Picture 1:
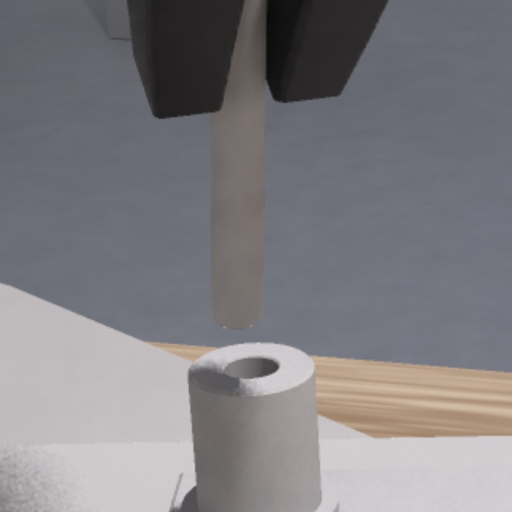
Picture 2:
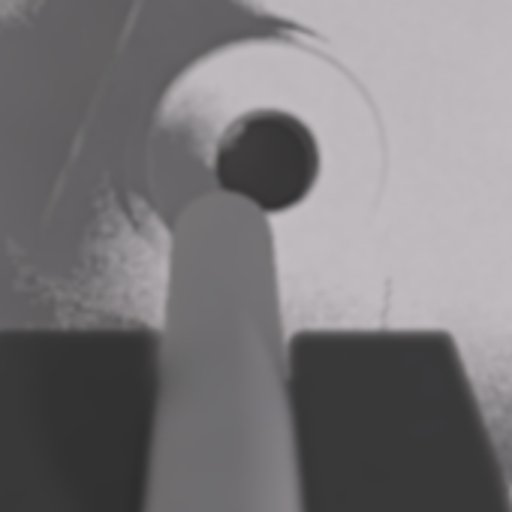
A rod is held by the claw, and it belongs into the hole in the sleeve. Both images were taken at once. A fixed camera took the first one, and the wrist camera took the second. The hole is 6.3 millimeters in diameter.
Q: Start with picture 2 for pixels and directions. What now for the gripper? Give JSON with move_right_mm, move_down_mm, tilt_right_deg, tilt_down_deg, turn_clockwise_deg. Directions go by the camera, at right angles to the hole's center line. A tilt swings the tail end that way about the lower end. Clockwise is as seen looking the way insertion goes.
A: {"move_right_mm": 2.6, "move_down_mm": -4.6, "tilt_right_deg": 0, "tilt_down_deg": -12, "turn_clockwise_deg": 0}
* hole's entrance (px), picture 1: (251, 366)
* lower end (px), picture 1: (237, 318)
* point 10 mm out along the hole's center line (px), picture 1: (246, 286)
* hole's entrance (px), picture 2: (266, 160)
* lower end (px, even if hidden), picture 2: (222, 238)
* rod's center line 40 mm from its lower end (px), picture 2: (222, 461)
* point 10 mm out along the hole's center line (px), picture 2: (270, 156)
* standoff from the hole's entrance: 8.3 mm
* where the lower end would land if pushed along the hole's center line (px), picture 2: (222, 237)
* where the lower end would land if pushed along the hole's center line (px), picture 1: (241, 385)
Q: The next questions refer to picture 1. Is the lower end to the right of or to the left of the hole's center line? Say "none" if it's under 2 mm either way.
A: none
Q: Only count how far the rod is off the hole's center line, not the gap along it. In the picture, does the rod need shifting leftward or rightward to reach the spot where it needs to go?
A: It needs shifting rightward.
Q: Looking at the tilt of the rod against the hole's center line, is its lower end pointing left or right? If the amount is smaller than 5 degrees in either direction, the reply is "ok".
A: ok
